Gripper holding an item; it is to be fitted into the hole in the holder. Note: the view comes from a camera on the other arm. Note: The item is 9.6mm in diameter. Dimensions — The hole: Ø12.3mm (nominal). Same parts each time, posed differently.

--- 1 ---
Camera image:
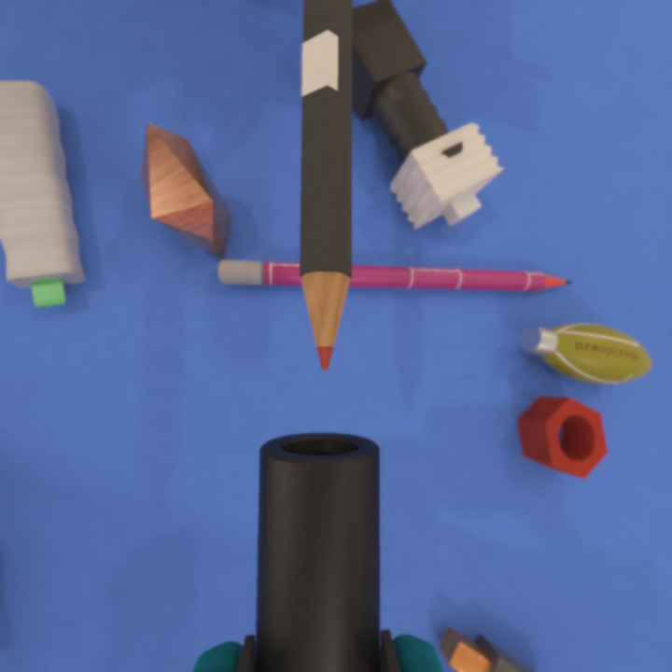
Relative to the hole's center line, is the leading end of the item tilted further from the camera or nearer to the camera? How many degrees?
0°
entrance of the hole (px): (320, 443)
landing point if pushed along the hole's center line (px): (324, 442)
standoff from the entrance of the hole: 11.7 mm

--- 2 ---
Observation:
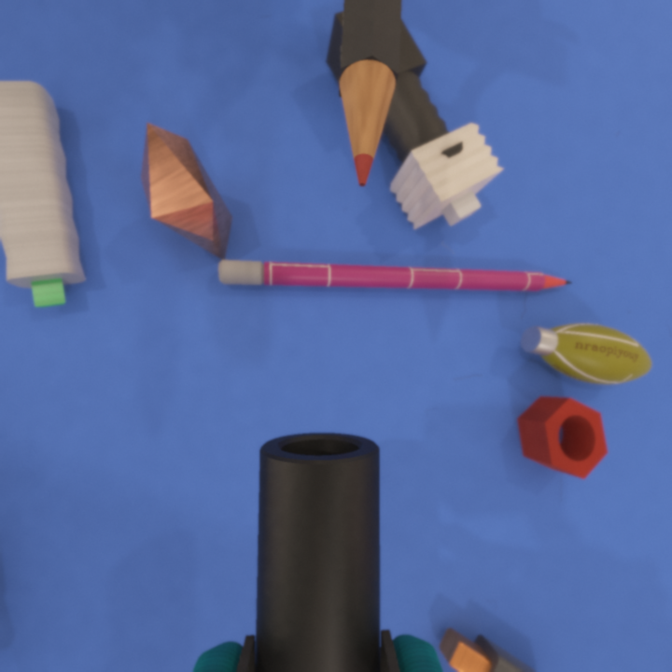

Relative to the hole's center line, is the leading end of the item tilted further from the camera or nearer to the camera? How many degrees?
further, 2°
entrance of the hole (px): (320, 443)
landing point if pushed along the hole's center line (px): (362, 455)
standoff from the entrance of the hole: 39.0 mm

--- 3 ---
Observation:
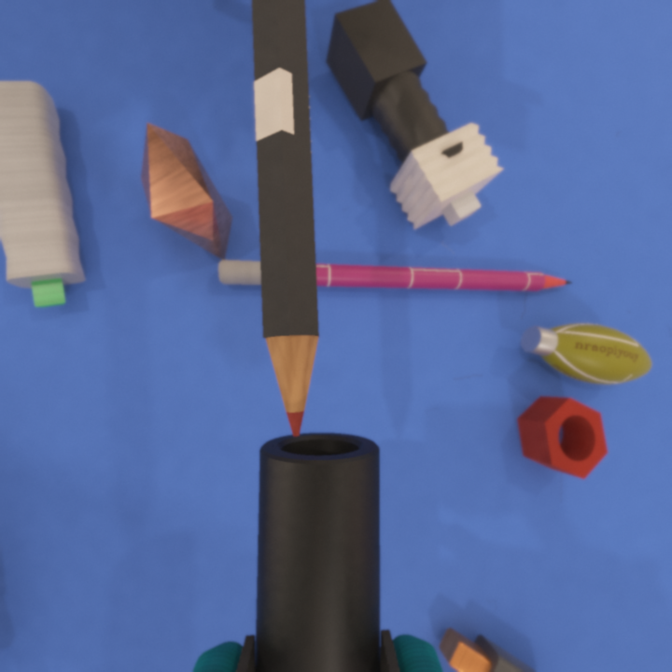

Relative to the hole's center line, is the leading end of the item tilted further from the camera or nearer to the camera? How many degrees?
further, 1°
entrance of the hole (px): (320, 443)
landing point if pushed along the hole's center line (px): (296, 445)
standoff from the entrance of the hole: 1.6 mm

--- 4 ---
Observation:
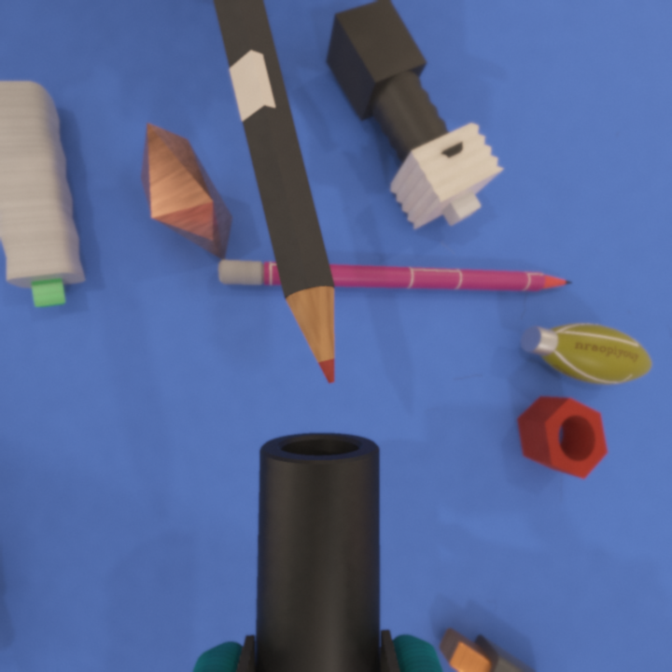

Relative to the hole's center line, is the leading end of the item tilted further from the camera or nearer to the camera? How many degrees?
0°
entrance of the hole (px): (320, 443)
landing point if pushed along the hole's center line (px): (331, 441)
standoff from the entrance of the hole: 9.6 mm
